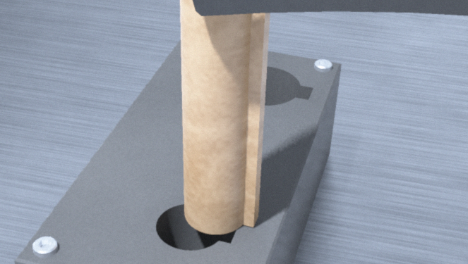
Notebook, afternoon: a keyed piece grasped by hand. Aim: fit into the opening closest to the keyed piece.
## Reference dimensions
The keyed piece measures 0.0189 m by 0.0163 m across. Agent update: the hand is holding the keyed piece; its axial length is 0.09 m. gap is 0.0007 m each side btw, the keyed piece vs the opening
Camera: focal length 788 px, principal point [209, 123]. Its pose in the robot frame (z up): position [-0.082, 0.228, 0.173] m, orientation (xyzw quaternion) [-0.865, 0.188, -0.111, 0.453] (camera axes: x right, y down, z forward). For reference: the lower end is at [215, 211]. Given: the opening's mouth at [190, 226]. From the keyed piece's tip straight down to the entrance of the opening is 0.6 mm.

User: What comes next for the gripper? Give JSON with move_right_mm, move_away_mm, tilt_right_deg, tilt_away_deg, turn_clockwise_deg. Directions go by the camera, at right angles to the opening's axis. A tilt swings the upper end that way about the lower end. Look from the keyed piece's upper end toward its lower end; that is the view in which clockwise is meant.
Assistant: {"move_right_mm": -6.4, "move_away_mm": -5.1, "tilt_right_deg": 1, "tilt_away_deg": 3, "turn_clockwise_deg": -1}

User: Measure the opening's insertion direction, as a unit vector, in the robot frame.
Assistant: [0.00, 0.00, -1.00]

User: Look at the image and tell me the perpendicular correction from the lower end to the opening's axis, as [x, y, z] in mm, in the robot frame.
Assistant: [-8.0, -1.8, 0.0]

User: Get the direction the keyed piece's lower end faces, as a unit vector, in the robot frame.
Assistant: [0.04, 0.04, -1.00]

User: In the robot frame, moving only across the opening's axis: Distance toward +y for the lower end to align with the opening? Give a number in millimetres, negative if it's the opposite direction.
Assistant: -1.8
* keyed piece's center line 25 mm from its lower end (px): [216, 136]
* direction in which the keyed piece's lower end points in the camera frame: [0.00, 0.79, 0.61]
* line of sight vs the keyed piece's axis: 46°
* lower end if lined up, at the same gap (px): [190, 224]
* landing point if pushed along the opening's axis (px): [215, 213]
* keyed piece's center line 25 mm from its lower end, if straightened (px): [218, 132]
